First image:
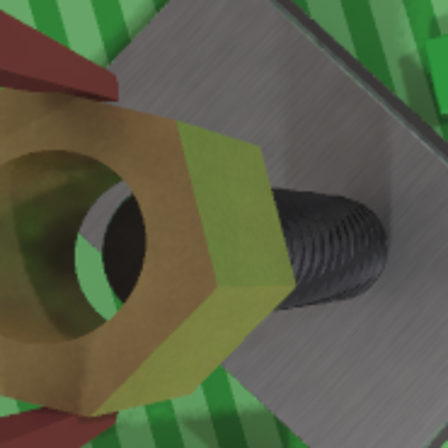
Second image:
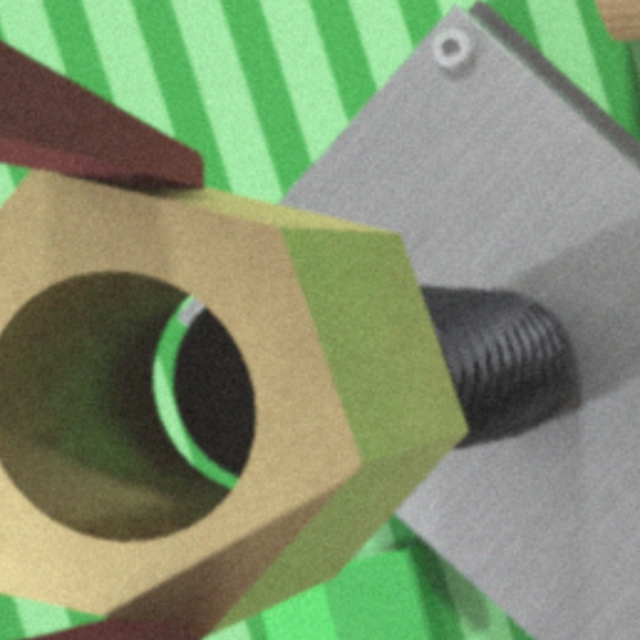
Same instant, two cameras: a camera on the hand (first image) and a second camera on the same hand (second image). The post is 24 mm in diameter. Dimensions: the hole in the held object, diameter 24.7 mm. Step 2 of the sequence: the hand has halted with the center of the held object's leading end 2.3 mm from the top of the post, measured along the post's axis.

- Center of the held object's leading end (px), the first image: (156, 252)
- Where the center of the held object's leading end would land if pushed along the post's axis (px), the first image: (166, 251)

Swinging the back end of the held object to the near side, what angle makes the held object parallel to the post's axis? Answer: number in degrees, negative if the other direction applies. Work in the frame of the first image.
0

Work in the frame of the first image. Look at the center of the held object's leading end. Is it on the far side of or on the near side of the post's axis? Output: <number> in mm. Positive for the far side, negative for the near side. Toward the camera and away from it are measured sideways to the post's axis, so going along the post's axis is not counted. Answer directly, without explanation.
+1
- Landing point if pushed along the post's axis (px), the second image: (281, 382)
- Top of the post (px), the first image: (173, 251)
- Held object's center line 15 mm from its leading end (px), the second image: (164, 400)
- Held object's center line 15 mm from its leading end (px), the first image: (81, 248)
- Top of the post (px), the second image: (271, 383)
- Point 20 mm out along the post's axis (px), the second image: (130, 394)

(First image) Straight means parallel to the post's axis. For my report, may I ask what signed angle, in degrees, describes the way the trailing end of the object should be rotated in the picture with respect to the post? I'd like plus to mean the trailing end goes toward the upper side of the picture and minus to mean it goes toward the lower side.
-3°

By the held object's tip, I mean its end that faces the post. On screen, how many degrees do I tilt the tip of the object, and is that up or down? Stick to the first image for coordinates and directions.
3°, up
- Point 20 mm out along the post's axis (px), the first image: (73, 254)
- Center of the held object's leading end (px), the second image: (268, 383)

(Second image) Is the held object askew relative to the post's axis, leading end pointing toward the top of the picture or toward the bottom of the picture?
Up

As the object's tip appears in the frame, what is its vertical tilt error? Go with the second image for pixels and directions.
Tip tilted up
